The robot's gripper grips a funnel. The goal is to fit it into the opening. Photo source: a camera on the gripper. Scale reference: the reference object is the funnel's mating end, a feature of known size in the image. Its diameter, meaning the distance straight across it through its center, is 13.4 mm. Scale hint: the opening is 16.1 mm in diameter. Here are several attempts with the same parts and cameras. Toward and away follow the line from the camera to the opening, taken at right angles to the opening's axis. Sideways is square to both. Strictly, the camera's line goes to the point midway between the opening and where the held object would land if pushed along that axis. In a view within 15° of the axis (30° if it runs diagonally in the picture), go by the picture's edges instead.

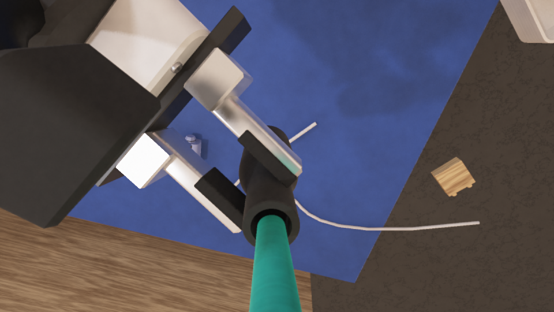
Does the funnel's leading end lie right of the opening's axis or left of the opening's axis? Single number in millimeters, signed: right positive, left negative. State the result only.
0.0

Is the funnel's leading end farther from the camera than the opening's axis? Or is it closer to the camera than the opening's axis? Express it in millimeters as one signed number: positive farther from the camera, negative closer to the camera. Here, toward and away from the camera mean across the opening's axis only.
0.0

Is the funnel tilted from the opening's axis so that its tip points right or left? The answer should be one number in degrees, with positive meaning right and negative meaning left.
0.0

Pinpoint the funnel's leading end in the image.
x=271, y=227

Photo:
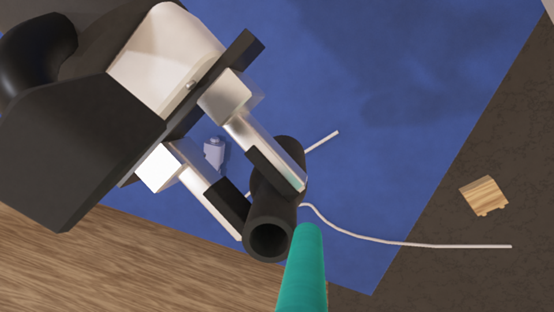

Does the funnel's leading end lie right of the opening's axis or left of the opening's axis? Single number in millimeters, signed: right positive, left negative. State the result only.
15.1

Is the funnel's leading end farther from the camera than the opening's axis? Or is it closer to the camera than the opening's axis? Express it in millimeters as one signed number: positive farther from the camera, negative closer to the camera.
-5.1

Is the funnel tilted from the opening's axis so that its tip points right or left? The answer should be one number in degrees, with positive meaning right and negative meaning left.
4.8

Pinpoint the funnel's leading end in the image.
x=307, y=235

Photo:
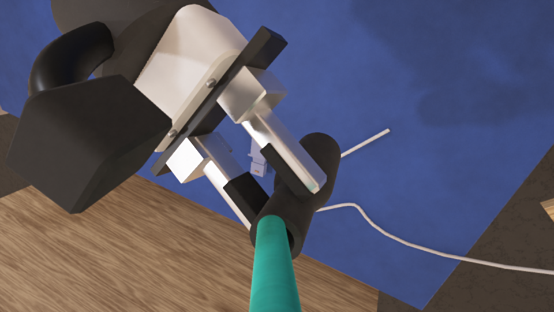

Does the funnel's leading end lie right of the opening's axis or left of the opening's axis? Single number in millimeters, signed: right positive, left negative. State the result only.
-3.5

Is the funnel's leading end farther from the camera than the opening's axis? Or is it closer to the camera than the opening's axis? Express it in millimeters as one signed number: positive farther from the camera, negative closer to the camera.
-6.3

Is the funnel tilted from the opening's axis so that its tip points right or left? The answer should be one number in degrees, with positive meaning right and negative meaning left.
-17.5

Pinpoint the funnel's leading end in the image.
x=271, y=227

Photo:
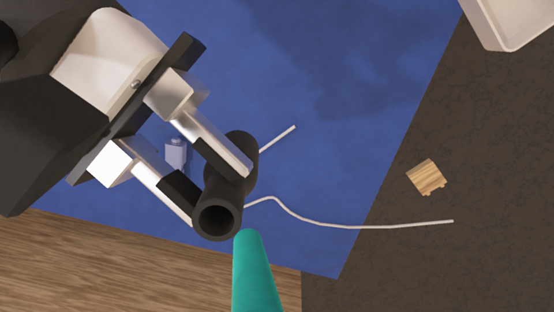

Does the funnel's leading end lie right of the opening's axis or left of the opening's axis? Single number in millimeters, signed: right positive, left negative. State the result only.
14.3

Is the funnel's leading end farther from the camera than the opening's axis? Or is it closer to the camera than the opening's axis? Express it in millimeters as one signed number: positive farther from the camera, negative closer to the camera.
-4.9

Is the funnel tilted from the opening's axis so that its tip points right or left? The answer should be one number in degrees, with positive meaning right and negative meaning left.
-5.6

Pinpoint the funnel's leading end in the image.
x=247, y=241

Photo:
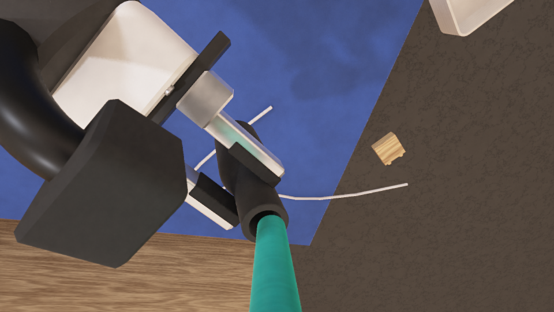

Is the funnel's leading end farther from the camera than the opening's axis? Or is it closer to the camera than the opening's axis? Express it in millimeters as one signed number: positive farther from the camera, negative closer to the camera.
-12.5

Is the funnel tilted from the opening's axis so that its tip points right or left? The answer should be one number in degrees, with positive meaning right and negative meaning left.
9.9

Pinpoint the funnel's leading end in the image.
x=271, y=227

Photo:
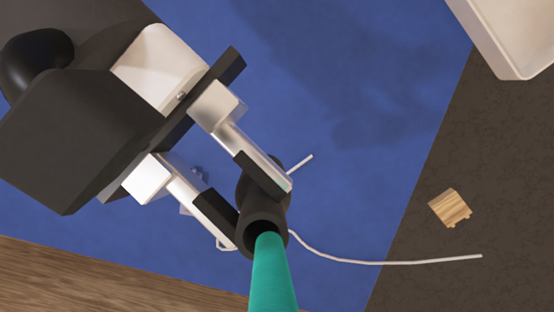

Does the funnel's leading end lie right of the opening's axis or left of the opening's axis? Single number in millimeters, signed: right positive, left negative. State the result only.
2.9

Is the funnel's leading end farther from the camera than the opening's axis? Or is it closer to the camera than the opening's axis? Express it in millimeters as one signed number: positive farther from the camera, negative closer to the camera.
-0.2

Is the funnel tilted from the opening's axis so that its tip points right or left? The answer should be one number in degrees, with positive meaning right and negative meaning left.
-0.9

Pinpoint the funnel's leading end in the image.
x=269, y=244

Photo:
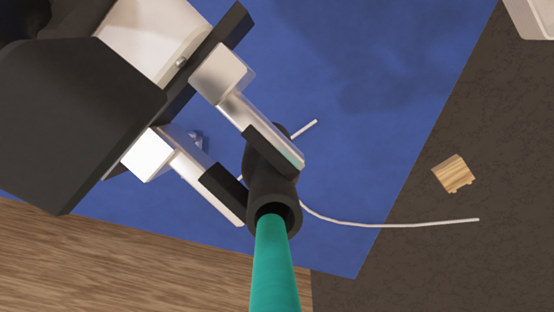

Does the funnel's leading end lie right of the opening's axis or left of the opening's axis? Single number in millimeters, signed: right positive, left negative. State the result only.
-1.6

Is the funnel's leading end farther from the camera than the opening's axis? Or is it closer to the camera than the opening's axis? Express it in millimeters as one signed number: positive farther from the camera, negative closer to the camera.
1.0

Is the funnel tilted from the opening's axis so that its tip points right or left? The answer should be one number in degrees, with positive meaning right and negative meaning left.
0.0

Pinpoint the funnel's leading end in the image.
x=270, y=225

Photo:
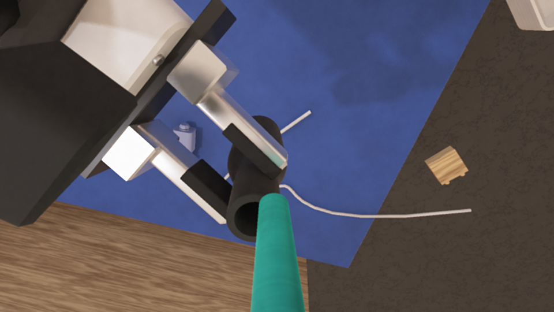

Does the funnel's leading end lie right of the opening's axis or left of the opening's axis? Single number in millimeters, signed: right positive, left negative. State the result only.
7.3

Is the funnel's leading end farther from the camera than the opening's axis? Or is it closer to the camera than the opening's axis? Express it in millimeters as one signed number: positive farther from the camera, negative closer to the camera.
-9.0

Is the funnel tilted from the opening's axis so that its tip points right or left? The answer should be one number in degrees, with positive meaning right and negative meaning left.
0.6

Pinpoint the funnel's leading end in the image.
x=273, y=204
